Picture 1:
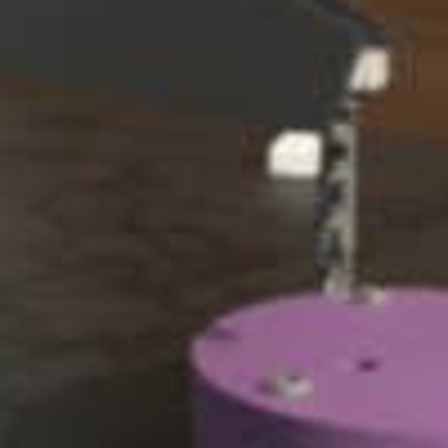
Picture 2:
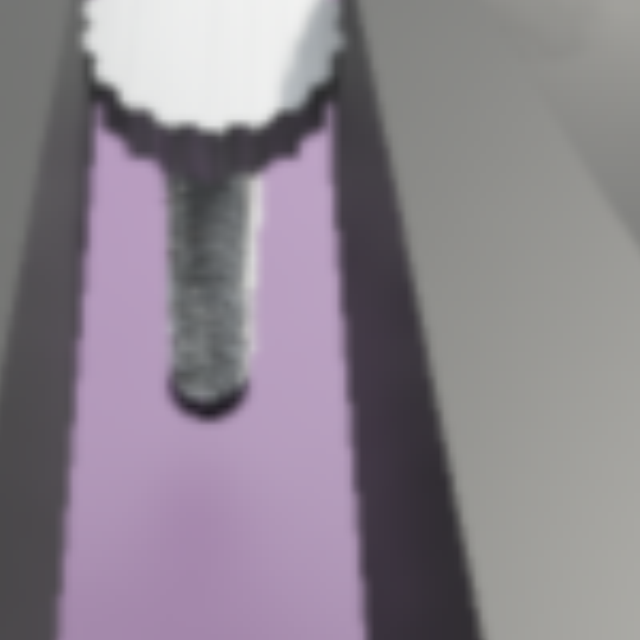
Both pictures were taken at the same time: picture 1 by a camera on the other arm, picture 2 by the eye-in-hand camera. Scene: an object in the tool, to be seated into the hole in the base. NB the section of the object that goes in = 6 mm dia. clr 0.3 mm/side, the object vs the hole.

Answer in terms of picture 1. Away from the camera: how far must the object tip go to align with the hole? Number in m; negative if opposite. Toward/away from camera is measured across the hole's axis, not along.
-0.001

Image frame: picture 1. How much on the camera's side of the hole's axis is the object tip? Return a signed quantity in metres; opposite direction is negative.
-0.001

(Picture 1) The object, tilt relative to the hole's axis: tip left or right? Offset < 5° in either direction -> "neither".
neither

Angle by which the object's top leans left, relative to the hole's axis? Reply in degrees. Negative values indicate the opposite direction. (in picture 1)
0

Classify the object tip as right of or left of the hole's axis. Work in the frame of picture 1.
left
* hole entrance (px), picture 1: [358, 364]
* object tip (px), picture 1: [332, 293]
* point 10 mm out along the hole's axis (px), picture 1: [360, 304]
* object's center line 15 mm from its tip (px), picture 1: [335, 200]
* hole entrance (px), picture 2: [208, 383]
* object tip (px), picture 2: [209, 364]
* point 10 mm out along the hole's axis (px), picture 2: [209, 319]
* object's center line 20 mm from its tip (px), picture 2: [211, 209]
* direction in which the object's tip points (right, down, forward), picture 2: [0.00, 0.67, 0.74]
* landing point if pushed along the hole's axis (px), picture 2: [208, 437]
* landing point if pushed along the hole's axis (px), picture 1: [330, 362]

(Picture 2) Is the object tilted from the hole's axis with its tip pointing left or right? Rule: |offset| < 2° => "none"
none
